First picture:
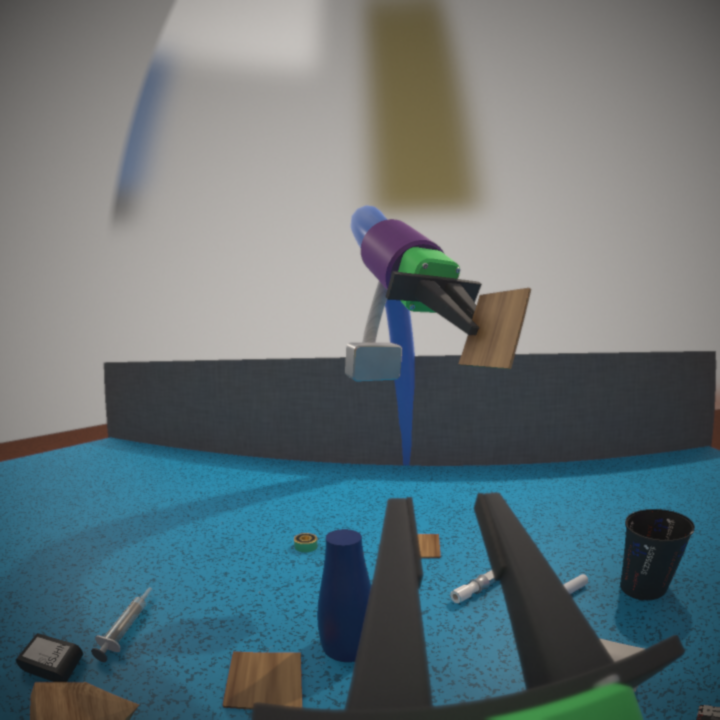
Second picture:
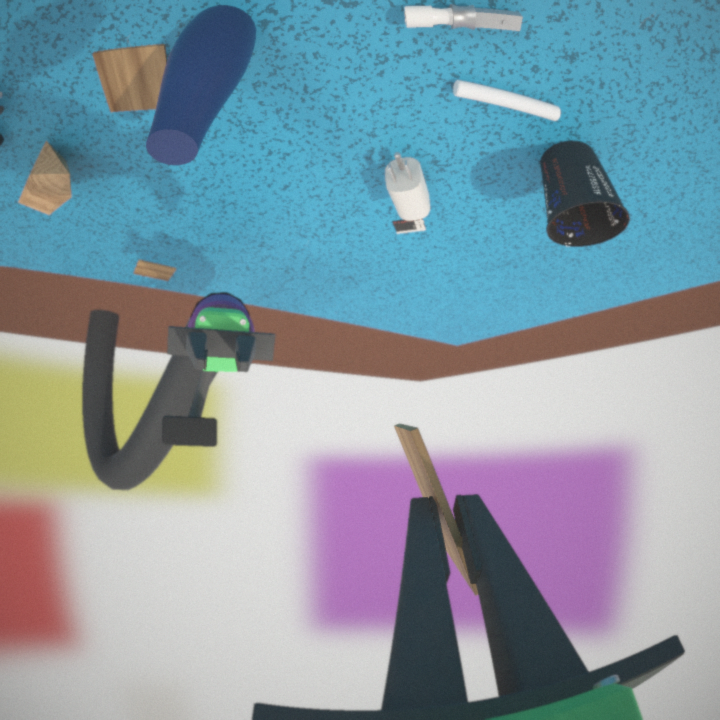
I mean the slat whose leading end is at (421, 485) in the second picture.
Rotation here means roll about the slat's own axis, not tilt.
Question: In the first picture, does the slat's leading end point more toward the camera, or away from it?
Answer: toward
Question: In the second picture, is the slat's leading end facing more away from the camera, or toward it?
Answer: away
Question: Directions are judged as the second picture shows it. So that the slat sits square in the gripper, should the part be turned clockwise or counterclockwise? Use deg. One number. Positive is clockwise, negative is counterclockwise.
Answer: +22
